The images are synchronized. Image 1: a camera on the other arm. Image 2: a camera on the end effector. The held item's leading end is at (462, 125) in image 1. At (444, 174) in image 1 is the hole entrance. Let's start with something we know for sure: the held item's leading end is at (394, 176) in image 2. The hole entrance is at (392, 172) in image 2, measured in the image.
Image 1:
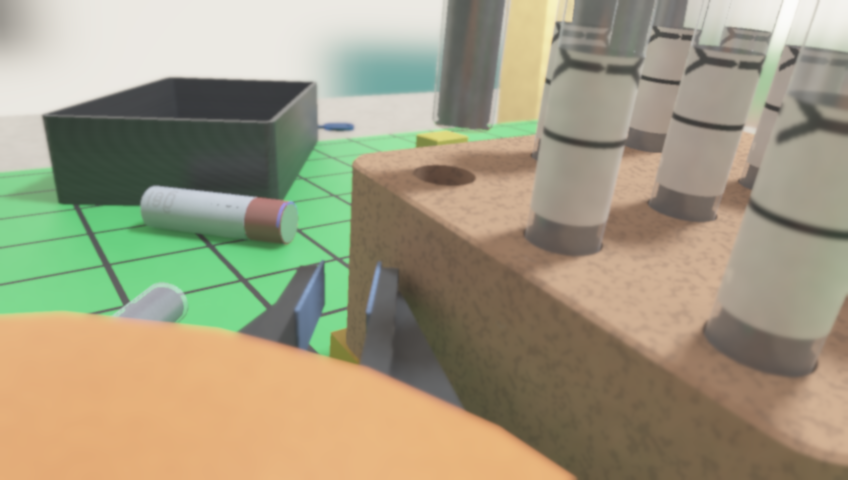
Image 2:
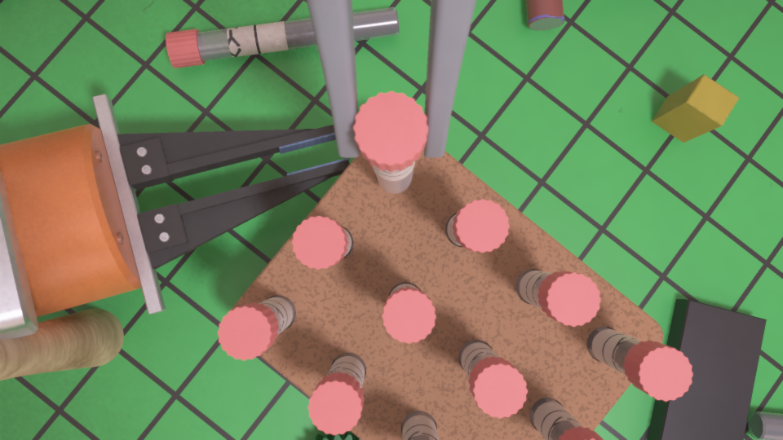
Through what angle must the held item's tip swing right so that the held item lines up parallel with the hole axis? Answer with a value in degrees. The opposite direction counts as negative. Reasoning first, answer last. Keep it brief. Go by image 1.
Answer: Tip at (462, 125)
20 mm back along its center line: (473, 31)
If it were straight, that would be at (473, 31)
The difference has a component of 0.2 px left
At about 4.78 px/mm, that's 0.2 / 4.78 = 0.0 mm
Its tail end leans asin(0.0 / 20) = 0° that way
=> 0
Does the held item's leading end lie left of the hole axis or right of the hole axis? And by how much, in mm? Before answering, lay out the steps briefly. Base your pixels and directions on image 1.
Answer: Tip at (462, 125), hole at (444, 174)
Gap along the axis ≈ 11.8 mm
Pushed straight in, it lands at (456, 175)
Its miss has a component of 12.2 px right
Scale that way ≈ 4.31 px/mm
Offset = 12.2 / 4.31 = 2.8 mm
=> Right, 2.8 mm
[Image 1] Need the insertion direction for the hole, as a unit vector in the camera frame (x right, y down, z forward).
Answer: [-0.09, 0.90, 0.42]
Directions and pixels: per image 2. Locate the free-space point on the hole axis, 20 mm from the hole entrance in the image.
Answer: (392, 167)
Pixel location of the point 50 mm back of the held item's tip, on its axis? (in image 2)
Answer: (393, 161)
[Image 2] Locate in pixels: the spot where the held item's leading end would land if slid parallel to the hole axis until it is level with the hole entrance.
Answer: (394, 179)
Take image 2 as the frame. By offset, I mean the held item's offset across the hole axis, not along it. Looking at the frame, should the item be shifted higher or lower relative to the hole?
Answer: Higher
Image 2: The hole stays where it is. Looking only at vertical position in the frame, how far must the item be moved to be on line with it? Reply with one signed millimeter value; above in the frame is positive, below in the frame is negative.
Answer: +2.7 mm
